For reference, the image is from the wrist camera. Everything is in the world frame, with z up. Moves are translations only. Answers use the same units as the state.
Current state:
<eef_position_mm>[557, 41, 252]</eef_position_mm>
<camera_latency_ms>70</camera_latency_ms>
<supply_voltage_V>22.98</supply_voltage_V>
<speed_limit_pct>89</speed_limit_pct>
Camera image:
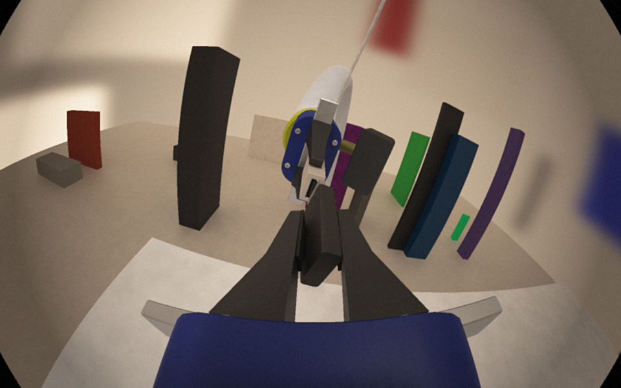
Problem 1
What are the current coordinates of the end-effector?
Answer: [557, 41, 252]
